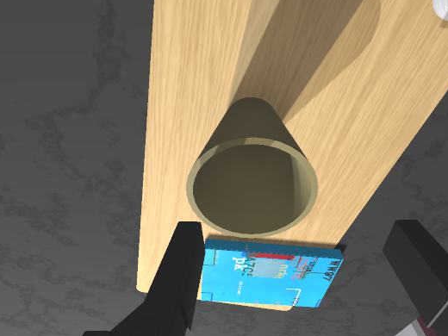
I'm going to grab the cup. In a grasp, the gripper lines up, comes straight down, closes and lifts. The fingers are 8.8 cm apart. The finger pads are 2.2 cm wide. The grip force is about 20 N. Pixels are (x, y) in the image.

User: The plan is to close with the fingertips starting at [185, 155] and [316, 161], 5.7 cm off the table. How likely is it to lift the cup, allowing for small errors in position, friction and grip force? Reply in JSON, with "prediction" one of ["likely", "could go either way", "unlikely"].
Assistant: {"prediction": "likely"}
